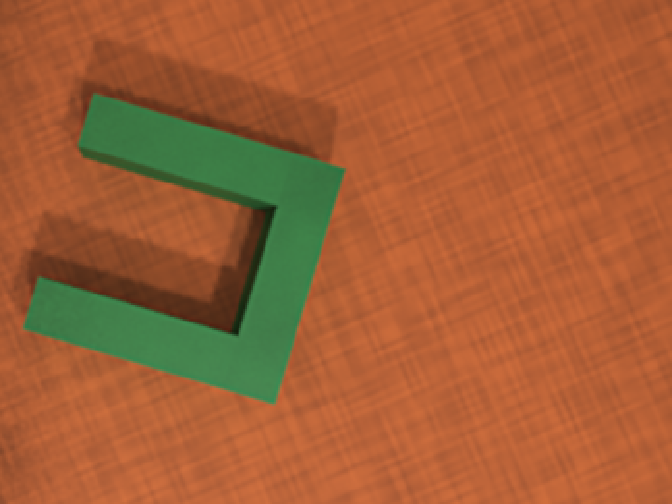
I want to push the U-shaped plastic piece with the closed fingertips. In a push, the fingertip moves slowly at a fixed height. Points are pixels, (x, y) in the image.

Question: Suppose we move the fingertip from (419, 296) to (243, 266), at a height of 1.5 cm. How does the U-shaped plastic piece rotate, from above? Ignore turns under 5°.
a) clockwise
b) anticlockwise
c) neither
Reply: c
